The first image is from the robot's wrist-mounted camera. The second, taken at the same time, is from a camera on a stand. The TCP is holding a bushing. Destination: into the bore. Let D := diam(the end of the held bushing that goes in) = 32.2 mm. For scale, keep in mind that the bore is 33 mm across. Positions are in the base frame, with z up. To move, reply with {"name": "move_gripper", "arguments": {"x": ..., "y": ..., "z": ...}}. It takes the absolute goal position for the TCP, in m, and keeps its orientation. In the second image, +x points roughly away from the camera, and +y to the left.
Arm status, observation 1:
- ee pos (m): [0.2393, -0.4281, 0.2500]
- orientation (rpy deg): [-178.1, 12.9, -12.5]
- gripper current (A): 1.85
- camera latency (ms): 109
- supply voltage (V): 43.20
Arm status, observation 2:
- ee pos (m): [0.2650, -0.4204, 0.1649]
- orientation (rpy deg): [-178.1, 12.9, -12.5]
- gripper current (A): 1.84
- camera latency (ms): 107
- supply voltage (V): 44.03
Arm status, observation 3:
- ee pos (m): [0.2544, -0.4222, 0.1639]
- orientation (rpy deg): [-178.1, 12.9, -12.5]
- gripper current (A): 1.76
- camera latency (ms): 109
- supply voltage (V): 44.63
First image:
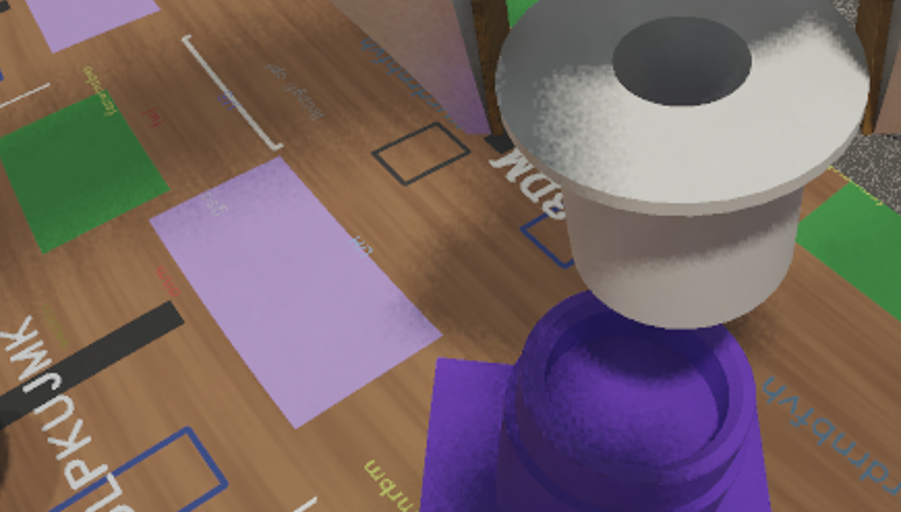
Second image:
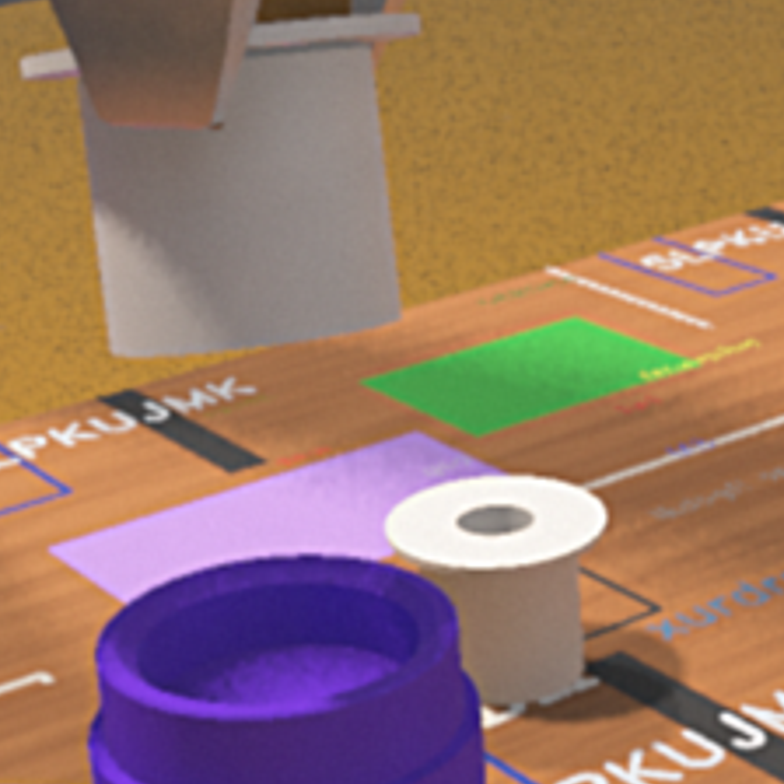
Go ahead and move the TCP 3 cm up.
{"name": "move_gripper", "arguments": {"x": 0.2544, "y": -0.4222, "z": 0.1939}}
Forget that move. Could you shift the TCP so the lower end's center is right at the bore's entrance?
{"name": "move_gripper", "arguments": {"x": 0.2539, "y": -0.4213, "z": 0.1281}}
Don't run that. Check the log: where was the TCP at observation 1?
[0.2393, -0.4281, 0.2500]
